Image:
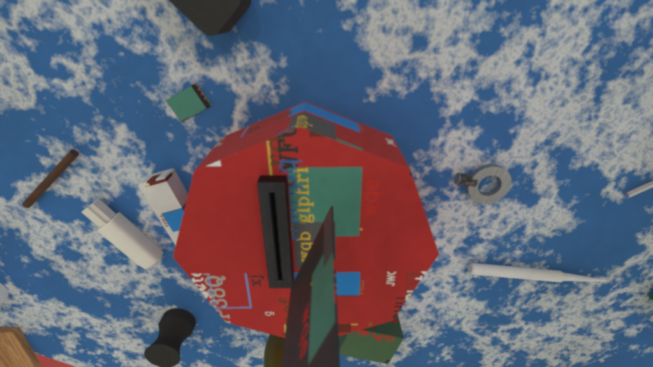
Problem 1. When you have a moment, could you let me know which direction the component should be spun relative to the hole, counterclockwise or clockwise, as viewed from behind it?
Counterclockwise
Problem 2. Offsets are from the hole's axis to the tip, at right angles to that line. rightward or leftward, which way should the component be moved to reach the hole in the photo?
leftward
